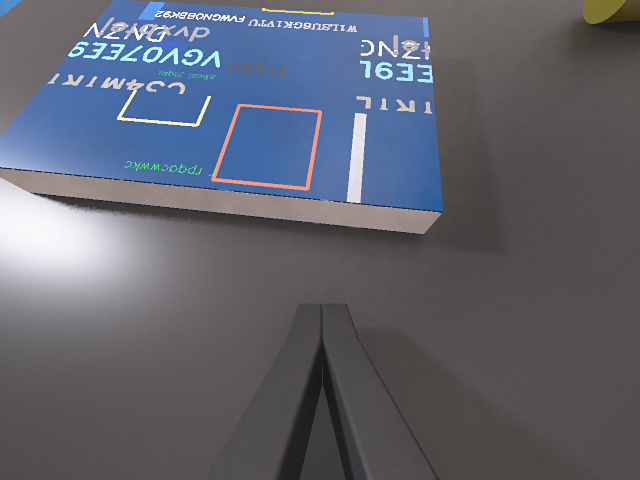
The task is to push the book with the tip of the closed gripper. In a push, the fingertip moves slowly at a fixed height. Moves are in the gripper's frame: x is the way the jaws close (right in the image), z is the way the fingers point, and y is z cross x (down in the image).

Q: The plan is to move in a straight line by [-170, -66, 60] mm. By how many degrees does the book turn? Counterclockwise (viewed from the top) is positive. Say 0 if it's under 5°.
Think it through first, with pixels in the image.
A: The push goes from [322, 325] to [8, 151].
In the image, it goes mostly left.
The center of mass is at [244, 98]. Projected to the push's height, it's at [245, 104].
The push's line passes below the center of mass.
Pushing left, below the center of mass, turns it clockwise.
Answer: -10

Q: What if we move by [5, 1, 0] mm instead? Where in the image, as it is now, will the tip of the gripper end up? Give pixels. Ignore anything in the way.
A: [336, 327]
